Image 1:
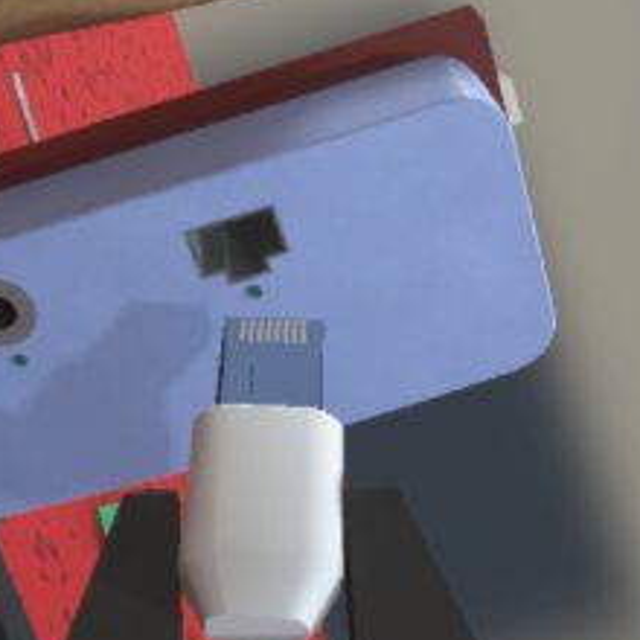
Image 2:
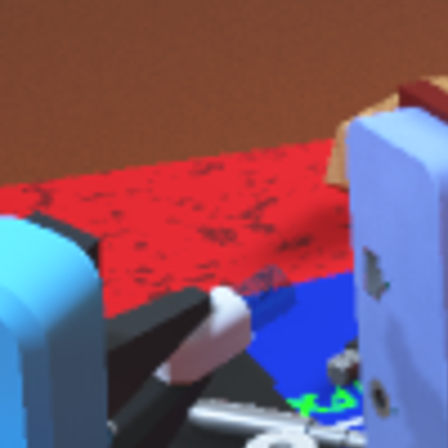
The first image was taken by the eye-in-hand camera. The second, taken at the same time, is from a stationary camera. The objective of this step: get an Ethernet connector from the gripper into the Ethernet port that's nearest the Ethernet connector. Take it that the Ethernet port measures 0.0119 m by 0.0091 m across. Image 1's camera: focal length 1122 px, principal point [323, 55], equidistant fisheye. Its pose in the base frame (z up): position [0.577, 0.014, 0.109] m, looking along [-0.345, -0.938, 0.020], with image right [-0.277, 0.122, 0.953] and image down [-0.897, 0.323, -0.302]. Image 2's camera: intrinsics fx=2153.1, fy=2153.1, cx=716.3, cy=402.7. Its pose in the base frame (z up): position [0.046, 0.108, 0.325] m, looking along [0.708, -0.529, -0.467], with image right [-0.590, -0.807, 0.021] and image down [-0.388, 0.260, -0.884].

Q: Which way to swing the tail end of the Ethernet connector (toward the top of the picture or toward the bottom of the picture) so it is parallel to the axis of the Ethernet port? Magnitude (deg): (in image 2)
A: 16.1° up
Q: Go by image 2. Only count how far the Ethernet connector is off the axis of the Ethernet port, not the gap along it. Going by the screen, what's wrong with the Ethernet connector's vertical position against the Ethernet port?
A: It's high
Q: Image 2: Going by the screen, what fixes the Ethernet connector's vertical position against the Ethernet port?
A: Bring it lower
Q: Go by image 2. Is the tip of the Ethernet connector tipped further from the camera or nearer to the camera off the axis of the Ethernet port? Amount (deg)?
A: 6.3° further
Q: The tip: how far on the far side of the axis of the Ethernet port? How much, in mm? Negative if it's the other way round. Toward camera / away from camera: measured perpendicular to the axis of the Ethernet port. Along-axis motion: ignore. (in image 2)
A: -1
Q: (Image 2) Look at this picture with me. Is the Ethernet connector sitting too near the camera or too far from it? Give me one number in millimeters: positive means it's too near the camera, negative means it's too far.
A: +1 mm
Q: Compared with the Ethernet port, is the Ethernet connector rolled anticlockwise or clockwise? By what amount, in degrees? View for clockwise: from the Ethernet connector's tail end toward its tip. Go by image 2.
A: 17.4° clockwise
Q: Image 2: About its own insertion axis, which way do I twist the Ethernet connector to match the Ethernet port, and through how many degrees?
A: Counterclockwise, through 17.4 degrees.
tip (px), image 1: [274, 335]
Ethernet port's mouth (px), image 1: [237, 242]
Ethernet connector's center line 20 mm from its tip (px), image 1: [265, 473]
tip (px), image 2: [282, 286]
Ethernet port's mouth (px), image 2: [372, 274]
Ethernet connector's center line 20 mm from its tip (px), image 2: [220, 325]
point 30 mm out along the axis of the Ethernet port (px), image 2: [265, 301]
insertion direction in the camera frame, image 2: [0.81, -0.26, 0.53]
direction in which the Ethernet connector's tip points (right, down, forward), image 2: [0.65, -0.51, 0.57]
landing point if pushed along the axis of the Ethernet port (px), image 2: [372, 263]
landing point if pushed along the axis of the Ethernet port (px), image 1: [258, 235]
